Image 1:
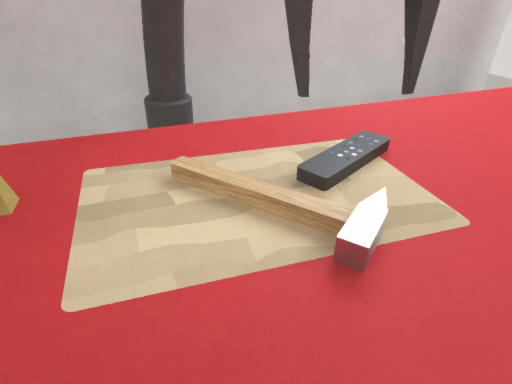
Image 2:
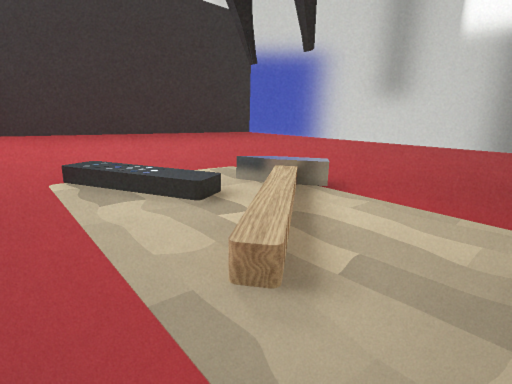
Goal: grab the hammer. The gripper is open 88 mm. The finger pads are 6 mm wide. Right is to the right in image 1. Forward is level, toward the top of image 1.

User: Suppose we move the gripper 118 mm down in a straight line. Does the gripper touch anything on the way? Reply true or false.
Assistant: true
